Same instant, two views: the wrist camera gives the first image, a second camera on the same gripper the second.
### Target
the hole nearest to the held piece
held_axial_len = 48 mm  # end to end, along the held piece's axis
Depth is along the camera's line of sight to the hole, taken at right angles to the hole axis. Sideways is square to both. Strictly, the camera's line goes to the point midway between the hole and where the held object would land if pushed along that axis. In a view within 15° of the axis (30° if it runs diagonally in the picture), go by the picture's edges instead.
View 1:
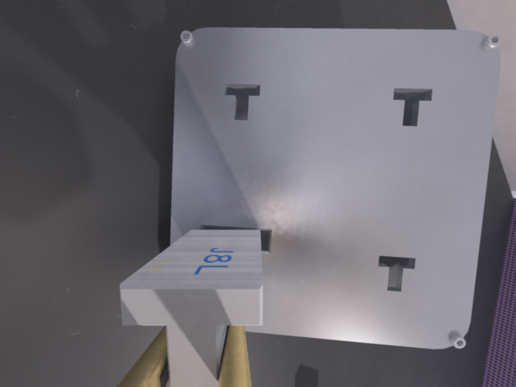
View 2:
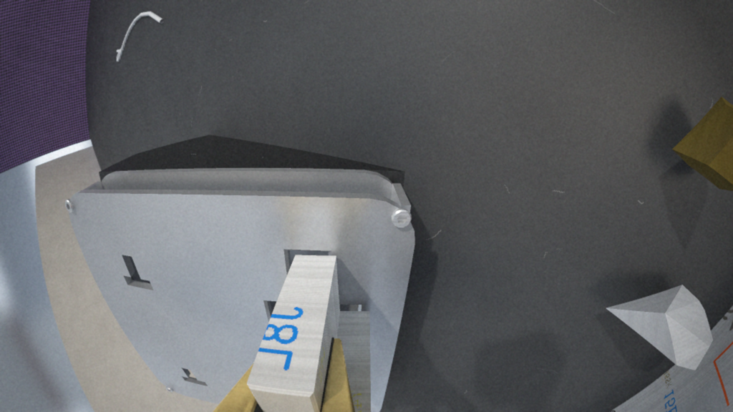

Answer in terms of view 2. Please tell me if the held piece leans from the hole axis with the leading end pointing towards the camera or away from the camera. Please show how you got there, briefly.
Leading end at (320, 295)
30 mm back along its center line: (306, 366)
If it were straight, that would be at (313, 369)
The difference has a component of 2.0 px towards the camera
At about 1.88 px/mm, that's 2.0 / 1.88 = 1.1 mm
Its rear end leans asin(1.1 / 30) = 2° that way, so its leading end points away from the camera
Answer: Away
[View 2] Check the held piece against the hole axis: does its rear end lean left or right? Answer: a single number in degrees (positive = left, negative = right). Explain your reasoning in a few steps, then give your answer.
Leading end at (320, 295)
30 mm back along its center line: (306, 366)
If it were straight, that would be at (313, 369)
The difference has a component of 7.0 px left
At about 3.79 px/mm, that's 7.0 / 3.79 = 1.8 mm
Its rear end leans asin(1.8 / 30) = 3° that way, so its leading end points right
Answer: 3
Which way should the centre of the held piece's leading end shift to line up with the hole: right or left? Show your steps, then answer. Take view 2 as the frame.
Leading end at (320, 295), hole at (310, 292)
Gap along the axis ≈ 1.2 mm
Pushed straight in, it lands at (320, 293)
Its miss has a component of 10.3 px right
Scale that way ≈ 2.88 px/mm
Offset = 10.3 / 2.88 = 3.6 mm
Answer: Left
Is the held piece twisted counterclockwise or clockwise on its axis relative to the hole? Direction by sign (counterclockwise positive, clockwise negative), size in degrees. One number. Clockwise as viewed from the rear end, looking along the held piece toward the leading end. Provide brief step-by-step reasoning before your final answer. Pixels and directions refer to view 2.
Across its leading end, its midline runs from (275, 293) to (367, 296)
Matched to the hole, that would run from (275, 291) to (367, 298)
So it's rolled about 3° counterclockwise
Answer: 3
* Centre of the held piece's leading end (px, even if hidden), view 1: (226, 262)
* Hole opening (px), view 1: (234, 262)
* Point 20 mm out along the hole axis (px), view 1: (225, 282)
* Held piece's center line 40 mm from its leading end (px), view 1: (202, 325)
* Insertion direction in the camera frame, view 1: [0.05, -0.05, 1.00]
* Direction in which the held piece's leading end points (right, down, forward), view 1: [0.00, -0.10, 1.00]
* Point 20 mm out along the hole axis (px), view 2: (303, 337)
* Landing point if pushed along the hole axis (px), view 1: (227, 261)
